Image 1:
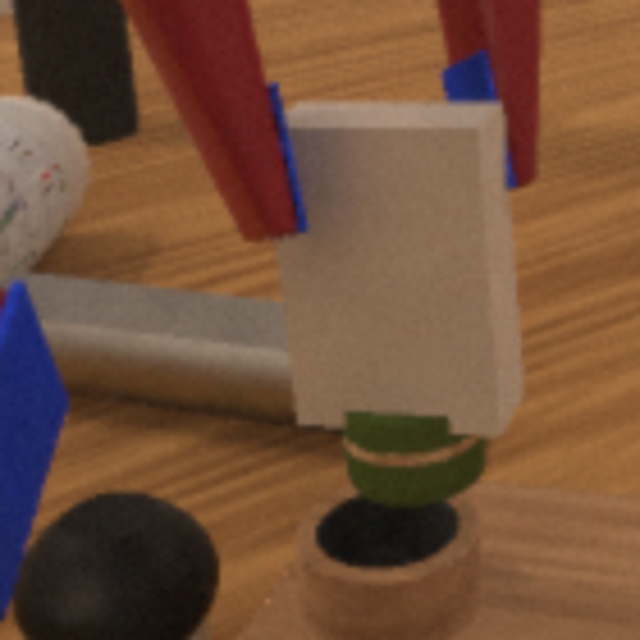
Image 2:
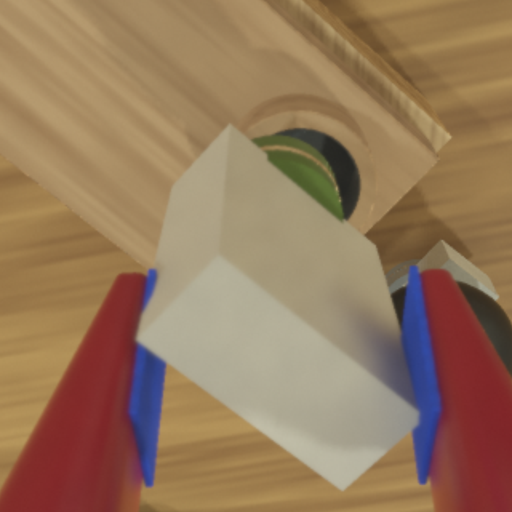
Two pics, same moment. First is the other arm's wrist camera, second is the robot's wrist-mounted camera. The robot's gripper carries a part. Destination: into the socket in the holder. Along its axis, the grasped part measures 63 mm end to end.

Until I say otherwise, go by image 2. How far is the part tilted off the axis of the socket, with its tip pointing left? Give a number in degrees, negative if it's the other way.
0.8

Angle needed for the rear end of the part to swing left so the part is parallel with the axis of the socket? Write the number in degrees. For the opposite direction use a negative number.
0.8

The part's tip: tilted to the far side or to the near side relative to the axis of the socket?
near side

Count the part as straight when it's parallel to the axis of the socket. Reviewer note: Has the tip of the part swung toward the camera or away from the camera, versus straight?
The tip has swung 1.7° toward the camera.

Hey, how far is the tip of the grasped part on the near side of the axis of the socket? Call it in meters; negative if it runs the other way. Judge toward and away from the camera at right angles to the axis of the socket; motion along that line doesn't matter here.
0.0032

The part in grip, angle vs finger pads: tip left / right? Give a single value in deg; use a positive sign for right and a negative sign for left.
-1.3
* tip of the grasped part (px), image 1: (418, 470)
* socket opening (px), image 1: (387, 527)
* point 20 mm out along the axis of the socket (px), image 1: (379, 423)
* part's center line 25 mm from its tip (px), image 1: (405, 335)
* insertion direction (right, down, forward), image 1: [0.04, 0.96, 0.29]
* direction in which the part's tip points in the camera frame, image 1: [0.07, 0.96, 0.27]
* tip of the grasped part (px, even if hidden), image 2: (274, 192)
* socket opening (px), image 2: (299, 187)
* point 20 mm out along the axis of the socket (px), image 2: (302, 224)
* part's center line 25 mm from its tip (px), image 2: (277, 248)
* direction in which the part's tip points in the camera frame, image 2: [-0.02, -0.36, 0.93]
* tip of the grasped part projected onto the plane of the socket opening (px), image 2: (273, 173)
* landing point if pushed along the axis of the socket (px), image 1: (422, 526)
